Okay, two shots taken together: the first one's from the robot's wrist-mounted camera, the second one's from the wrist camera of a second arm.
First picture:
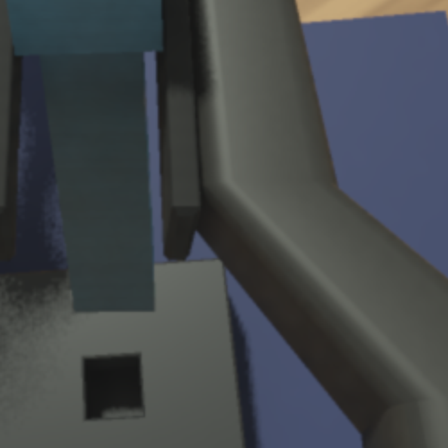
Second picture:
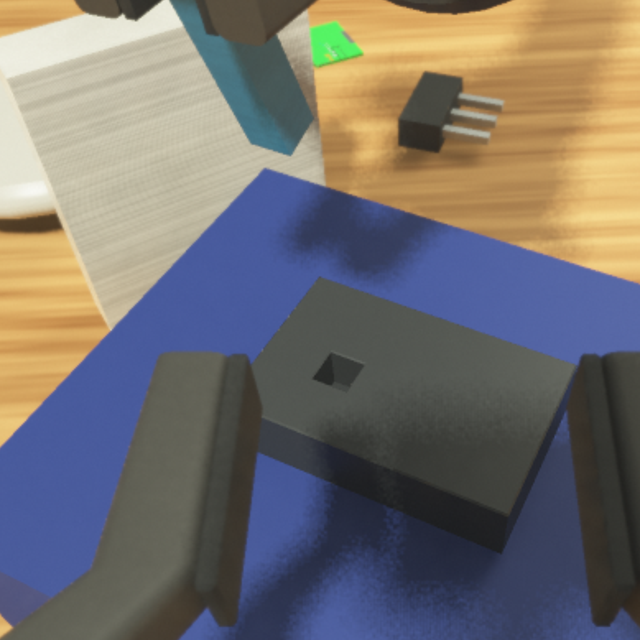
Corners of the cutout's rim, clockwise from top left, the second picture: (330, 351), (364, 363), (346, 390), (312, 377)
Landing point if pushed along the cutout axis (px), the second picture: (316, 364)
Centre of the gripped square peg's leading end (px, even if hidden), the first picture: (115, 279)
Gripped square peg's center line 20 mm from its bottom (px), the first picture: (102, 141)
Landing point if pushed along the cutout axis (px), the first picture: (147, 380)
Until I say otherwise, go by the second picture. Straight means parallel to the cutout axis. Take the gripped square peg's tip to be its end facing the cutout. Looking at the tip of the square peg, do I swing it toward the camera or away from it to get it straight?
Toward
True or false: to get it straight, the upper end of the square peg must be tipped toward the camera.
False
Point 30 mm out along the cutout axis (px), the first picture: (91, 343)
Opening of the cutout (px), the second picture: (338, 370)
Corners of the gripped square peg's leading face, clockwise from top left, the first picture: (82, 250), (148, 249), (149, 309), (80, 310)
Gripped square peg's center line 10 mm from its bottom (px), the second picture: (260, 88)
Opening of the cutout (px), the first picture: (112, 386)
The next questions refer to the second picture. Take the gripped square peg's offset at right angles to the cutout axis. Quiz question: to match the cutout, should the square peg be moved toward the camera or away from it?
Toward it
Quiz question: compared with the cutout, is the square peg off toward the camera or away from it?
Away from it
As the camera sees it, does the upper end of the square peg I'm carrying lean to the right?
No
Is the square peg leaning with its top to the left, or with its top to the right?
Top to the left
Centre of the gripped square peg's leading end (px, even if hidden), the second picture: (283, 133)
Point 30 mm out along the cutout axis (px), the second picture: (326, 263)
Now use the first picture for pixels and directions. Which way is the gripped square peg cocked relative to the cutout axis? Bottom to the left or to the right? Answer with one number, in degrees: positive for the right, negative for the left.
-1.6
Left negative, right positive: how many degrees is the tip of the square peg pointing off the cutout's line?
-1.6°
